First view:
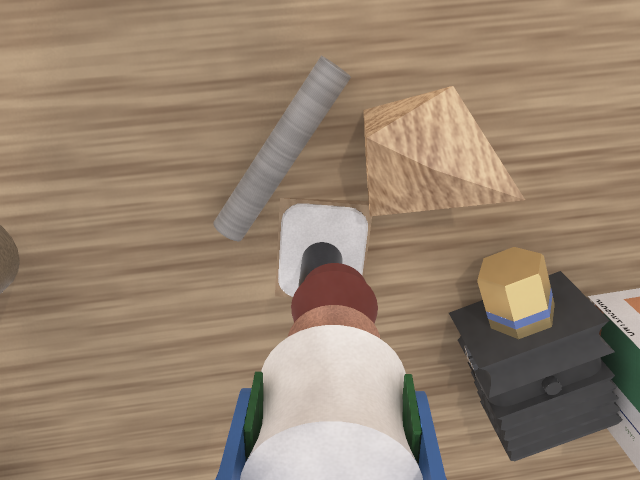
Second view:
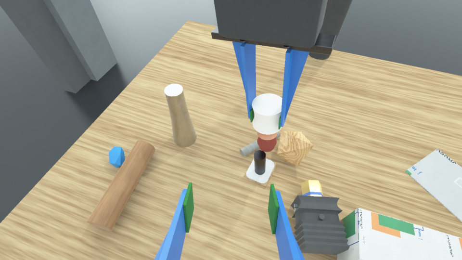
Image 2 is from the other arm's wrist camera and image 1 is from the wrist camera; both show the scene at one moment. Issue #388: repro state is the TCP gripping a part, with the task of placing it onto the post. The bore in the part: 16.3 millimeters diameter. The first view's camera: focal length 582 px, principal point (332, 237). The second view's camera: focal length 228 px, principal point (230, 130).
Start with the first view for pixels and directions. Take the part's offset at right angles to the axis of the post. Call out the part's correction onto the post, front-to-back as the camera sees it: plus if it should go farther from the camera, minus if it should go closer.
+12 mm
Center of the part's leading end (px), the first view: (334, 292)
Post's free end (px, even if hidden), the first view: (318, 314)
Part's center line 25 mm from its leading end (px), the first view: (333, 341)
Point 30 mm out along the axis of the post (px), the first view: (315, 374)
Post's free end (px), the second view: (259, 155)
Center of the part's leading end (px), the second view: (266, 145)
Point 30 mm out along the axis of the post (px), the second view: (259, 140)
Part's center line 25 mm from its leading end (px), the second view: (267, 133)
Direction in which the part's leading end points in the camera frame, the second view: [0.10, 0.65, 0.75]
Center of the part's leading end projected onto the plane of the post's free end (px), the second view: (266, 148)
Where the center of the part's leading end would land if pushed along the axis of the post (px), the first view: (334, 281)
